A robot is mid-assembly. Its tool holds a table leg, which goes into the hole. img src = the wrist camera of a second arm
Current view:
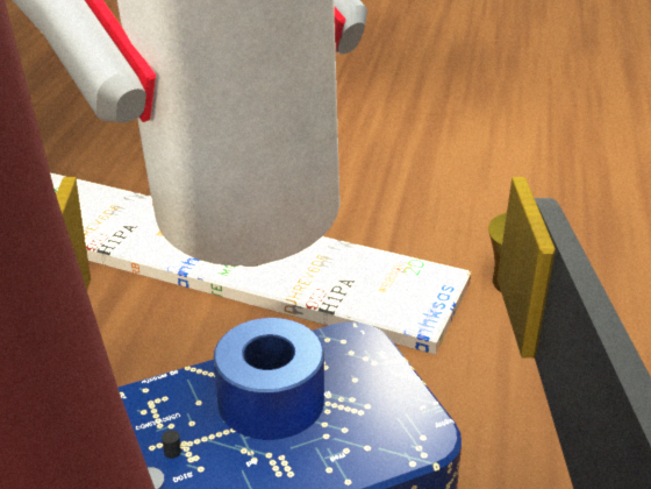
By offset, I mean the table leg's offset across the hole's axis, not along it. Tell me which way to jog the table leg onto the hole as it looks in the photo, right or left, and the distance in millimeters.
Right, 2 millimeters

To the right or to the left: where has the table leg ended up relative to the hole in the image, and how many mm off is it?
To the left, 2 mm

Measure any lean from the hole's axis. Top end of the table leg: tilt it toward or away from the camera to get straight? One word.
away

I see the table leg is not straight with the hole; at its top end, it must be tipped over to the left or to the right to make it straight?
It must be tipped to the right.

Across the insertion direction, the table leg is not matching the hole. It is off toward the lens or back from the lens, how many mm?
Toward the lens, 1 mm.

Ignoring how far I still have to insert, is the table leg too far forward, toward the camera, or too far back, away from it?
It's too far forward.
